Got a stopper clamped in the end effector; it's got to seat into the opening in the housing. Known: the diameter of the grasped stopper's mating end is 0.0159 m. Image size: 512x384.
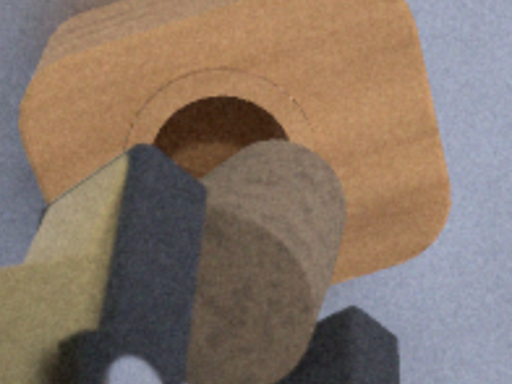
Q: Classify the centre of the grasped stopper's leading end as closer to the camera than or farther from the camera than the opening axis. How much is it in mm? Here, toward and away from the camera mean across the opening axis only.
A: 1.6 mm farther

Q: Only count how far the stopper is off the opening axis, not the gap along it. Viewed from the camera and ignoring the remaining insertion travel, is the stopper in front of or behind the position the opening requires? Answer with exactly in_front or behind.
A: behind

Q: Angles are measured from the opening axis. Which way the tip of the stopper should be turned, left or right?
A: It should be turned to the left.

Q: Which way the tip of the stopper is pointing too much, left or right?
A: It points too much to the right.
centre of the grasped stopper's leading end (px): [280, 206]
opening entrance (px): [221, 169]
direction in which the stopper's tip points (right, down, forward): [0.23, -0.47, 0.85]
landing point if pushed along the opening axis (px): [269, 171]
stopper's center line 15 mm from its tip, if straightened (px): [297, 263]
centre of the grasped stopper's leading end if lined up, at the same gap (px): [228, 204]
